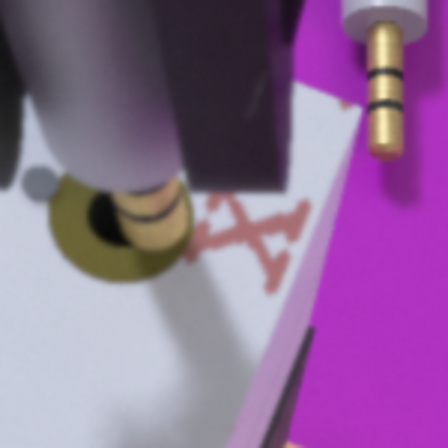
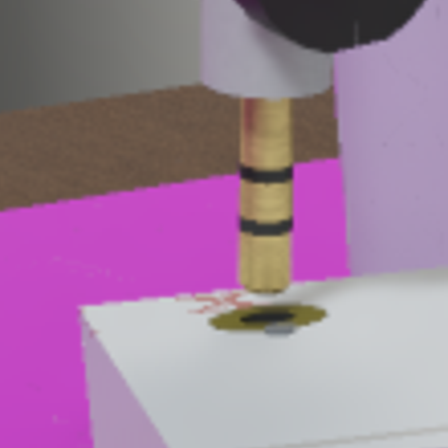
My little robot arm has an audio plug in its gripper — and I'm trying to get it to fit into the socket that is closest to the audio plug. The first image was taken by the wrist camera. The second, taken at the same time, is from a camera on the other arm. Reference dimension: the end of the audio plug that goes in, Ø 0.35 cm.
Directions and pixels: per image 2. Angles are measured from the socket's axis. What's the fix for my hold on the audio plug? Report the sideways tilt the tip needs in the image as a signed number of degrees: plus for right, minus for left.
5°

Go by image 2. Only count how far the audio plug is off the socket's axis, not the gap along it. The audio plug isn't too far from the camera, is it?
Yes, it is.

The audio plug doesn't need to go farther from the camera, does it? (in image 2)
No, it doesn't.

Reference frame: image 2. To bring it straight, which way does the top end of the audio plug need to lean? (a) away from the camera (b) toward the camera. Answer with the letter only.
a

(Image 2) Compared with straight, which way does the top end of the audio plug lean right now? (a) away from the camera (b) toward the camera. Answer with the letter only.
b

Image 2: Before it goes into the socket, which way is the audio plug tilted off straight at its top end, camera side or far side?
Camera side
